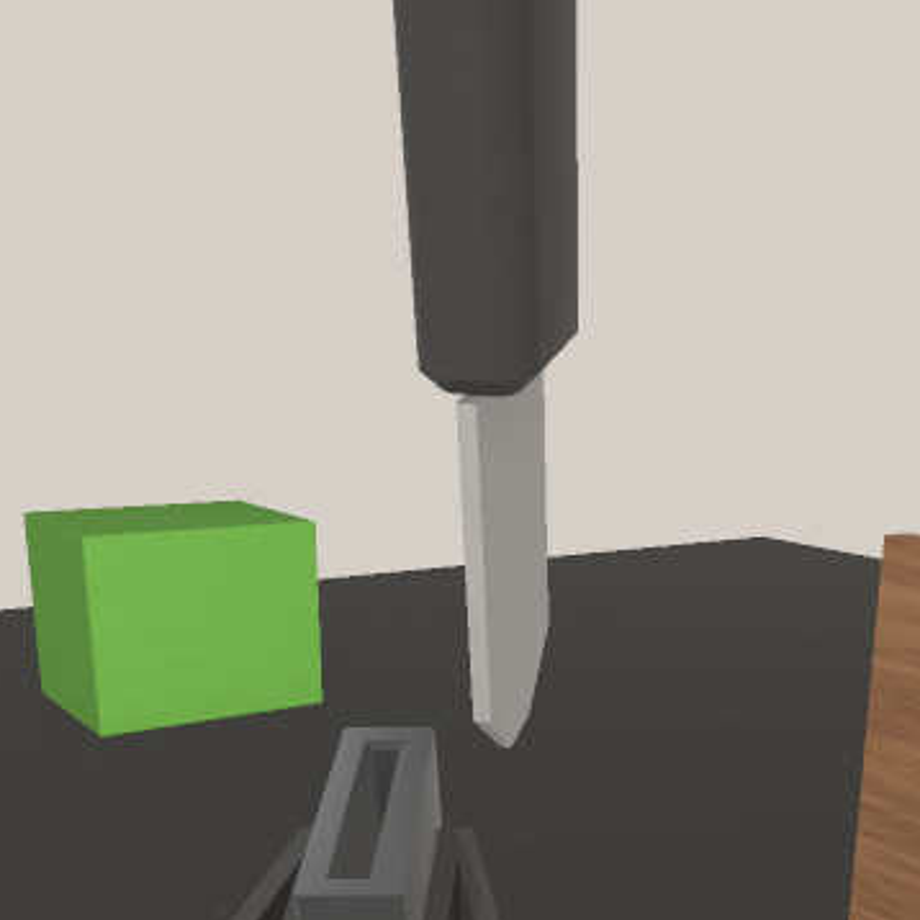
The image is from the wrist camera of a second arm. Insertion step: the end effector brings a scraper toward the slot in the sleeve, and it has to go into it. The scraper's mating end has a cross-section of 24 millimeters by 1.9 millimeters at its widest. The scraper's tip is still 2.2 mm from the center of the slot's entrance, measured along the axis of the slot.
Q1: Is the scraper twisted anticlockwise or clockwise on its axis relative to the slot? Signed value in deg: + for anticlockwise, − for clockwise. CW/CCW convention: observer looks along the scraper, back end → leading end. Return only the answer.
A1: -12.9
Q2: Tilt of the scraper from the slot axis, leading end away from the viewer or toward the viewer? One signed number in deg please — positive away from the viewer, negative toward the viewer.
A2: 0.1
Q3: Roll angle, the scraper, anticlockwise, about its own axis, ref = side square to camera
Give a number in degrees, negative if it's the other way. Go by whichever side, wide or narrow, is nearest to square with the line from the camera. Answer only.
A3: -16.8
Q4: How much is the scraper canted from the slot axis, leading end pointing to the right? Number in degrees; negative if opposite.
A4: 0.0
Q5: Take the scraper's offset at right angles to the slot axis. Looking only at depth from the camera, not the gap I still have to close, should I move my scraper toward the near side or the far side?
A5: Toward the near side.
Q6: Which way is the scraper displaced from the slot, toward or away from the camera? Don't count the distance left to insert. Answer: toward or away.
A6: away
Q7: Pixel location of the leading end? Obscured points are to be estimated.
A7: (515, 730)
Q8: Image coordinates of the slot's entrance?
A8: (370, 803)
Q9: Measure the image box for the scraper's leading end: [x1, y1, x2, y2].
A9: [502, 714, 528, 748]
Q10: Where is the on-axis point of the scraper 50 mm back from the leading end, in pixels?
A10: (499, 283)
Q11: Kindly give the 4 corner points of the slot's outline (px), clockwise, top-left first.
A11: (372, 743), (399, 743), (368, 872), (336, 872)
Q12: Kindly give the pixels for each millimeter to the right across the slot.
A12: 9.3
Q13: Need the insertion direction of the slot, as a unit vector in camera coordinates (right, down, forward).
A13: [0.00, 0.85, 0.53]
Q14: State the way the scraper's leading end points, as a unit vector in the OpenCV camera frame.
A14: [0.00, 0.85, 0.53]
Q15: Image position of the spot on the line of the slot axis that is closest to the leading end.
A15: (368, 786)
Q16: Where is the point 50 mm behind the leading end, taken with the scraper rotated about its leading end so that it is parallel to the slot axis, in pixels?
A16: (499, 282)
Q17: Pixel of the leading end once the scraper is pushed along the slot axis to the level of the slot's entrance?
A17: (516, 746)
